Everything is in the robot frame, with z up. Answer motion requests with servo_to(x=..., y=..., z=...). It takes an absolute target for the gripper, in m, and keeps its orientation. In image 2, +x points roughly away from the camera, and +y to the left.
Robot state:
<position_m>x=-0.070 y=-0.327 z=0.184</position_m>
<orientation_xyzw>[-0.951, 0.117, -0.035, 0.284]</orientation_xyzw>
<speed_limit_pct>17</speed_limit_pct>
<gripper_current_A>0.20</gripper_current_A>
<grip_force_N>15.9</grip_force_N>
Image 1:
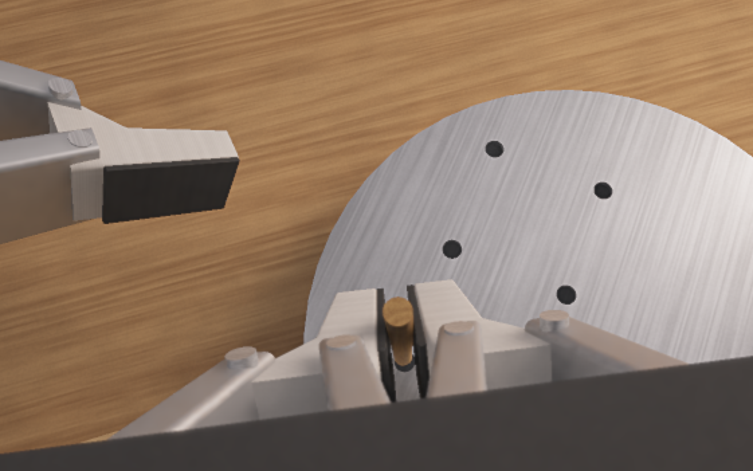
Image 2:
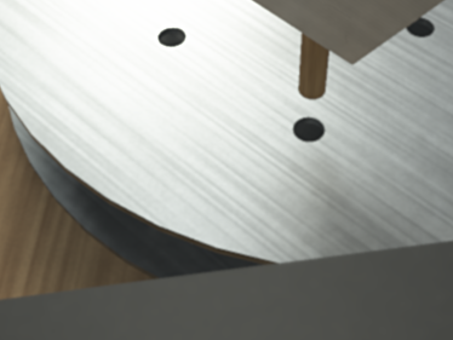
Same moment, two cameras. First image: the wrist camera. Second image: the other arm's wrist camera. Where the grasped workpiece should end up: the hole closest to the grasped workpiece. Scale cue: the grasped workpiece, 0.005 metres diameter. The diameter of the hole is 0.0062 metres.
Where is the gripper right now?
x=-0.070 y=-0.327 z=0.184
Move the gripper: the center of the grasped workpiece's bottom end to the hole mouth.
servo_to(x=-0.070, y=-0.327, z=0.172)
